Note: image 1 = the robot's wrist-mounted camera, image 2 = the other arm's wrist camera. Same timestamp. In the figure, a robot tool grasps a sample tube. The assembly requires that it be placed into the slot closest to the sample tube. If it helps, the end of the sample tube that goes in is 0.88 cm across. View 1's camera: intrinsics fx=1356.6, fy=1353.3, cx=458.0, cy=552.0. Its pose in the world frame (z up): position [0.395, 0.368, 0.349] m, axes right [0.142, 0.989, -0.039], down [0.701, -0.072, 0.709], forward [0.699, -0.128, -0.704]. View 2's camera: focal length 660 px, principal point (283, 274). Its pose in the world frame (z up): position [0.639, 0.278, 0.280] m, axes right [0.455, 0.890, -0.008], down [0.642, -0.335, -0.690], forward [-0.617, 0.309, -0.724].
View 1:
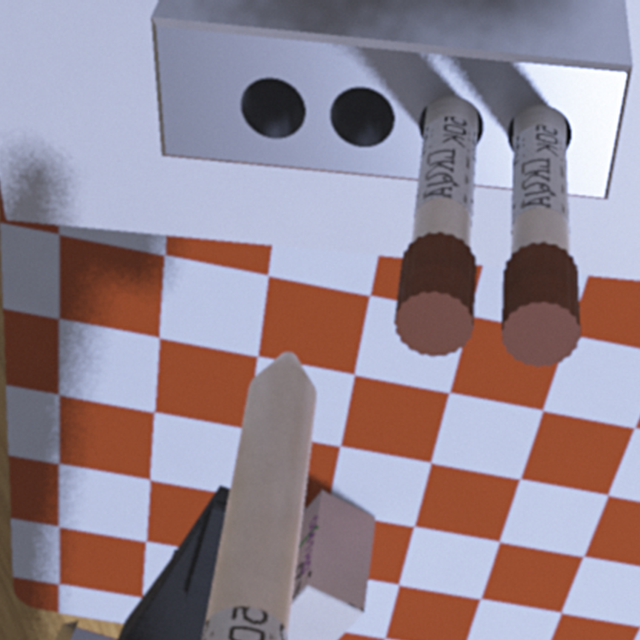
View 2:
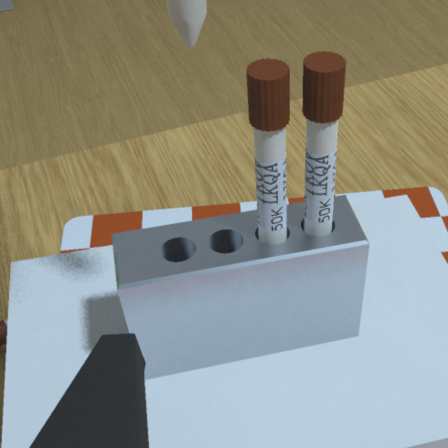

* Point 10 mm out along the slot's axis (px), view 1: (356, 147)
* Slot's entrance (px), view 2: (225, 241)

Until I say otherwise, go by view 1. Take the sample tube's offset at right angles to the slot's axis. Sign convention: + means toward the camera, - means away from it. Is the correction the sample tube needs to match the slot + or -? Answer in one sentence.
The correction is +.

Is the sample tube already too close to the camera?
No

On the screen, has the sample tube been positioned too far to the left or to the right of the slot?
It has been positioned too far to the left.

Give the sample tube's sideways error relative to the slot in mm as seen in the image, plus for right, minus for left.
-4 mm

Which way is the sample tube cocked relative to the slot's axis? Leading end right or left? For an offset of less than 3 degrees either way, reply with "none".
none

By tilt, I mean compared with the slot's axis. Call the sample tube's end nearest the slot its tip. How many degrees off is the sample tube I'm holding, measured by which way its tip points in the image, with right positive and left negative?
-2°
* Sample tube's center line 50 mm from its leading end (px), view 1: (245, 636)
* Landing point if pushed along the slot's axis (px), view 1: (338, 120)
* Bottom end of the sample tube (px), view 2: (190, 45)
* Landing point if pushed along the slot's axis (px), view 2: (213, 245)

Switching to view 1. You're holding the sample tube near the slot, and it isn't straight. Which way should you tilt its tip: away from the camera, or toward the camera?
toward

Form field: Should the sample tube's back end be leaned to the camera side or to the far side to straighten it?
The back end should be leaned 2° to the far side.
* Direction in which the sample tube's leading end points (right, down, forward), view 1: [0.00, -0.69, 0.72]
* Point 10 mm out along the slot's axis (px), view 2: (223, 216)
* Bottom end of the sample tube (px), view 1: (288, 358)
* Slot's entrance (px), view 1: (362, 117)
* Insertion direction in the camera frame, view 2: [0.01, 0.69, 0.72]
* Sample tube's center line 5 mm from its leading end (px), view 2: (188, 24)
